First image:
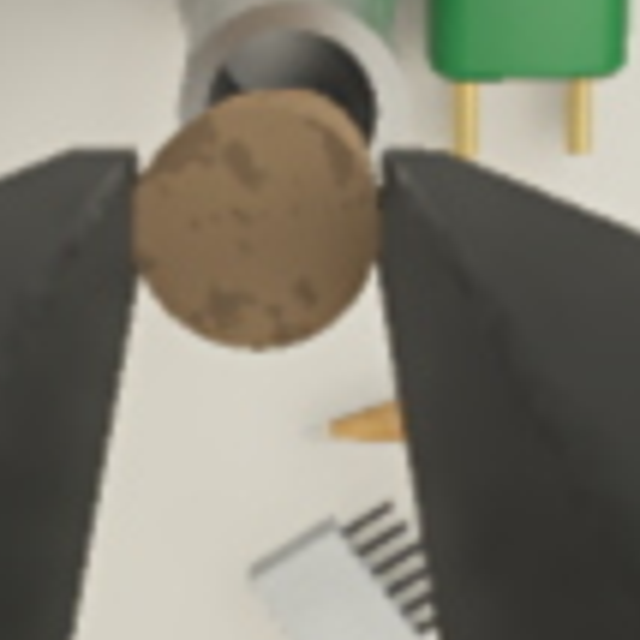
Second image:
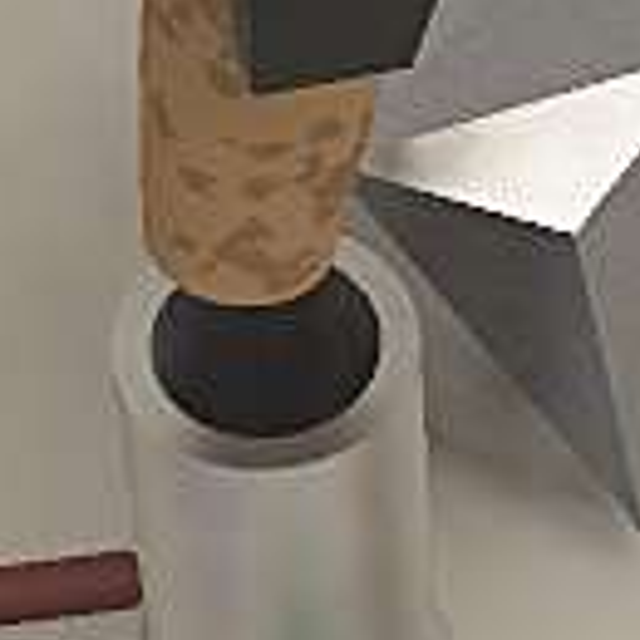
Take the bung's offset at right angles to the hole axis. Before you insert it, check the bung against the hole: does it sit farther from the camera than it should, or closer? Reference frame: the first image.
Farther

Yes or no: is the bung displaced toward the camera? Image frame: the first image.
No

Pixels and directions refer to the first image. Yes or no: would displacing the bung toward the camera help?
Yes

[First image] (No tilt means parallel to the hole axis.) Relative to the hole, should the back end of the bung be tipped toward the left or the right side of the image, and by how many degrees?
Toward the right side, 4 degrees

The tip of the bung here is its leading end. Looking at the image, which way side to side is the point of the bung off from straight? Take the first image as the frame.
Right

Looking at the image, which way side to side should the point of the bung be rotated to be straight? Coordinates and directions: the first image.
Left

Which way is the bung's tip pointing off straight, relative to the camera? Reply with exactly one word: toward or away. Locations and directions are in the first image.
away

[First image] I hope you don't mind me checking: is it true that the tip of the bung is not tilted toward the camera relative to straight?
Yes

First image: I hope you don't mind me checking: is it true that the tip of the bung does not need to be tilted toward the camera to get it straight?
No
